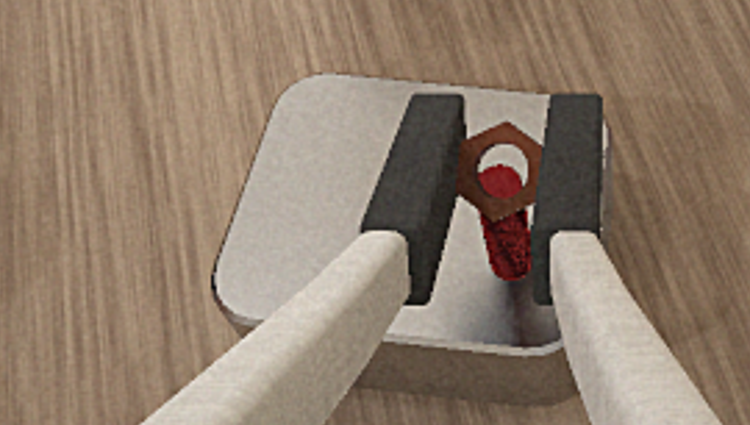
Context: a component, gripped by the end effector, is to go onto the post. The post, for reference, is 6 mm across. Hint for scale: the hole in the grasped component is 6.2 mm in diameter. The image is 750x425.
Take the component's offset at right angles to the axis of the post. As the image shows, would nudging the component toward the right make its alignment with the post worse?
Yes
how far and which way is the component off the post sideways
1 mm right
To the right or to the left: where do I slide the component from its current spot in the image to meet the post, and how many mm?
To the left, 1 mm
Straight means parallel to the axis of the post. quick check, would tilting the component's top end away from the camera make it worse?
no
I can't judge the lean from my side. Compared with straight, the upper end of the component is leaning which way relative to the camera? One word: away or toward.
toward
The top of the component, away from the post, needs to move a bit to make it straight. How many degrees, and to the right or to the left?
6° to the right
